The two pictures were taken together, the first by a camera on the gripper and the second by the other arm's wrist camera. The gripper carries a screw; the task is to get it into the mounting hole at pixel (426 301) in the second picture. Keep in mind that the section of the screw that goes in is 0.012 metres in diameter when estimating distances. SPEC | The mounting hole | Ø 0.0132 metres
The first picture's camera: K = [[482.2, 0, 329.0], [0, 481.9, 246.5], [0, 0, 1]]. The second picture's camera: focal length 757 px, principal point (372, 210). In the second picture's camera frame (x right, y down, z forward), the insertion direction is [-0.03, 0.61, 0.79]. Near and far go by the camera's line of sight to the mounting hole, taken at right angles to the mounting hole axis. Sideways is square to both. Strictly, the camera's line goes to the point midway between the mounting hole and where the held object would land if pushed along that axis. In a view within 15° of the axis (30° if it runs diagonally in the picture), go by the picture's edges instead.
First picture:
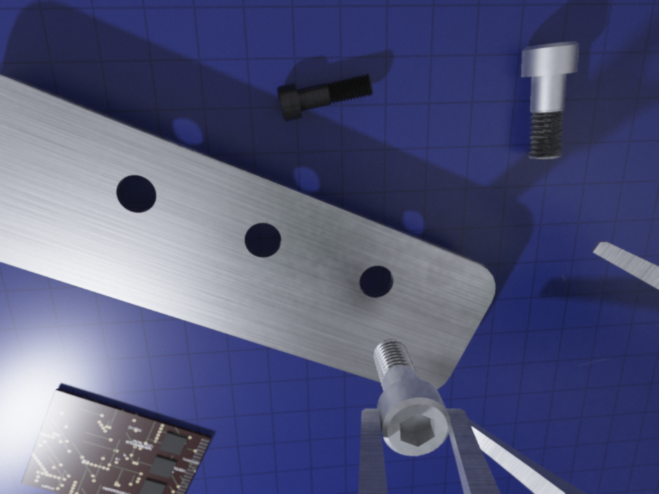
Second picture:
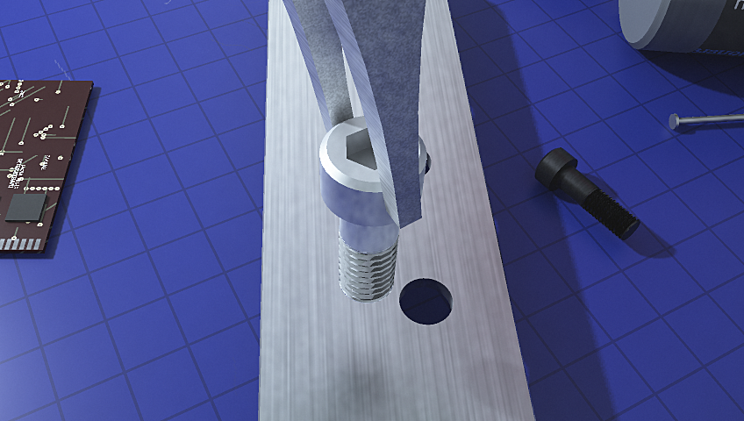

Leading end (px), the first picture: (390, 353)
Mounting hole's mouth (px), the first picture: (376, 281)
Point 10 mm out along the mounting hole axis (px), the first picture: (381, 292)
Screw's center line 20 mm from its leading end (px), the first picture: (402, 386)
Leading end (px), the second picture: (366, 281)
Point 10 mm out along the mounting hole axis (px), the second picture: (429, 278)
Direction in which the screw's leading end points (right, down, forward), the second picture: [-0.04, 0.64, 0.76]
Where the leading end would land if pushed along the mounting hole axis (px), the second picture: (363, 332)
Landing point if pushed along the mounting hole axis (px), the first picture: (377, 323)
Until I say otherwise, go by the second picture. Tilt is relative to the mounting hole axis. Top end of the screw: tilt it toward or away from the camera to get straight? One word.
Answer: toward
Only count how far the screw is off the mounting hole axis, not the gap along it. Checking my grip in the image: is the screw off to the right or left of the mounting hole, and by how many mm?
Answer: Left, 14 mm
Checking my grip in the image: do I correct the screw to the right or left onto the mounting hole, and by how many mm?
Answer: Right, 14 mm
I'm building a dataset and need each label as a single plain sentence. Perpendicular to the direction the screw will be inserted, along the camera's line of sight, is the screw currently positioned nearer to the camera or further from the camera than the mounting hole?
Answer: It is positioned nearer to the camera.
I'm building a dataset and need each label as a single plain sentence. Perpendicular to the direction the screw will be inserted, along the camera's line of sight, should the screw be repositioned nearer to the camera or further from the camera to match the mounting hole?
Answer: It should be repositioned further from the camera.
